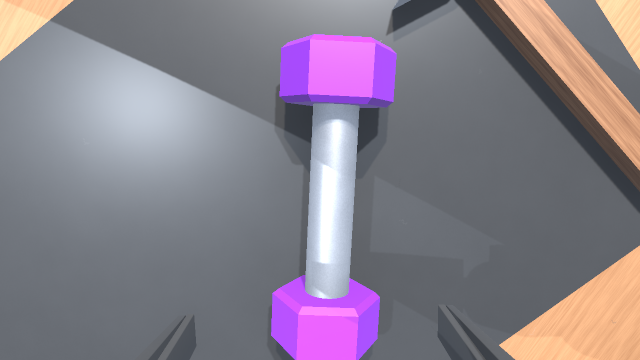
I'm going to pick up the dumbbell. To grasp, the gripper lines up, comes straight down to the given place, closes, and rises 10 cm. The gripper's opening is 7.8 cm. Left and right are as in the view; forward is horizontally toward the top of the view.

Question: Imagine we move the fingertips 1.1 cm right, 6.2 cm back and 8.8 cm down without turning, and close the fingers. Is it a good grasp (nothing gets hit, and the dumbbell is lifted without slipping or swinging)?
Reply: No.
